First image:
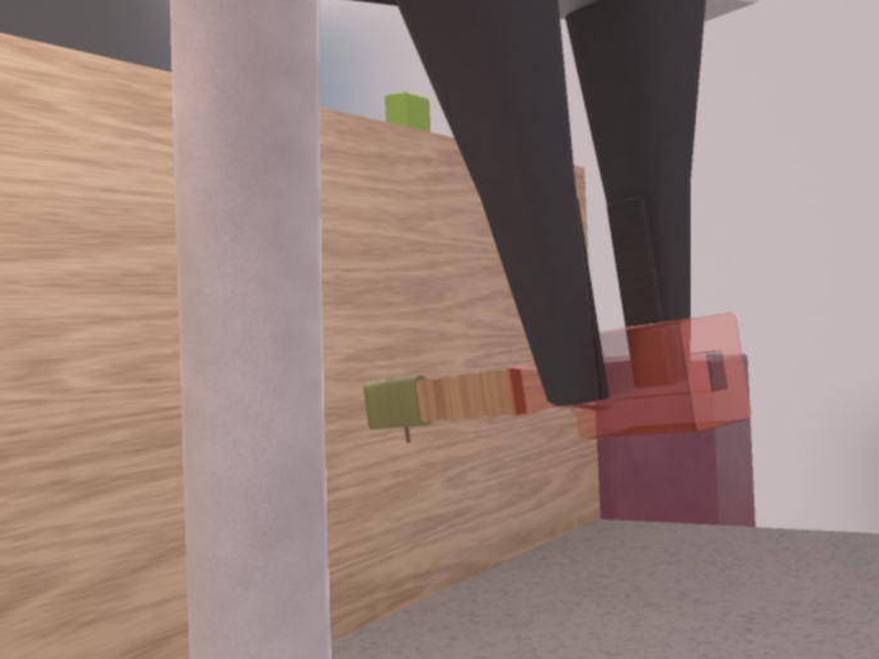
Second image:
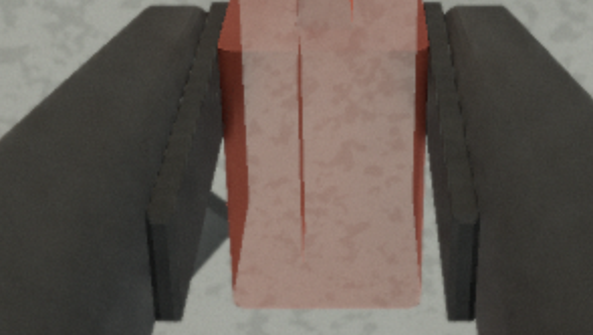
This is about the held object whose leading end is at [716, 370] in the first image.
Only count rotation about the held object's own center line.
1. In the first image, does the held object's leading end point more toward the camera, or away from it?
toward
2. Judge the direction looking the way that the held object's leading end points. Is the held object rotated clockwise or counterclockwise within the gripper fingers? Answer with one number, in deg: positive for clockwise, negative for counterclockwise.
0
